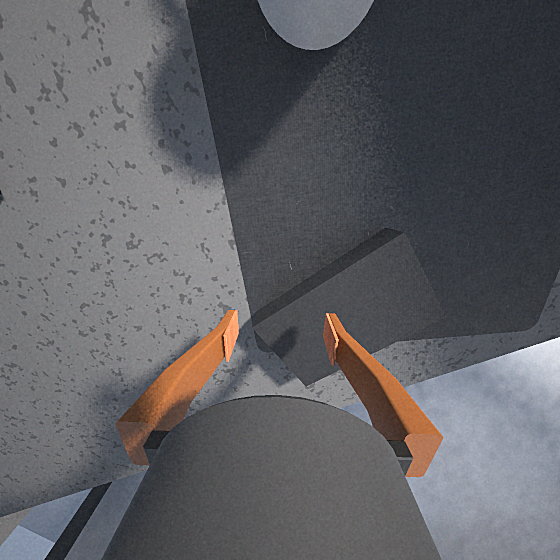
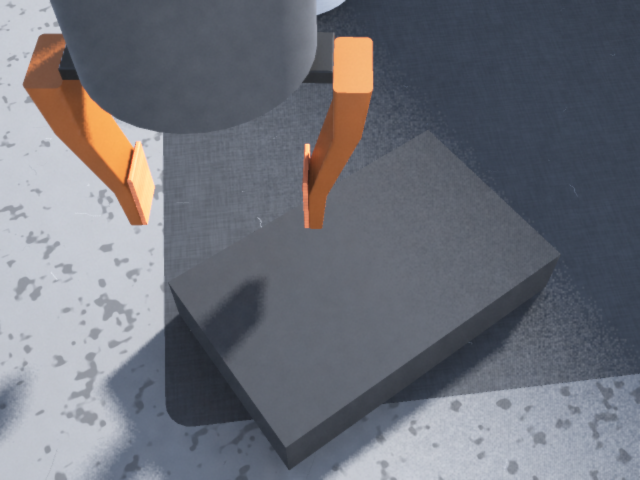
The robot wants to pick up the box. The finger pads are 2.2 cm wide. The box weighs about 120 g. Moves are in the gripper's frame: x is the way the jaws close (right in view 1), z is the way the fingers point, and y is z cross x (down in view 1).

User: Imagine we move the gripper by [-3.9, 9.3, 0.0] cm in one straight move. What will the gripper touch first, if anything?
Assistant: Nothing

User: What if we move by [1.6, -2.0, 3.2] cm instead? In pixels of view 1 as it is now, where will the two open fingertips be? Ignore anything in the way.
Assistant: [262, 284] and [337, 287]

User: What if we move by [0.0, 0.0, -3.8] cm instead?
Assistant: [225, 355] and [335, 359]

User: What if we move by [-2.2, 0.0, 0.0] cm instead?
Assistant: [211, 320] and [297, 323]

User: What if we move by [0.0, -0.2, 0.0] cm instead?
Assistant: [238, 319] and [324, 322]
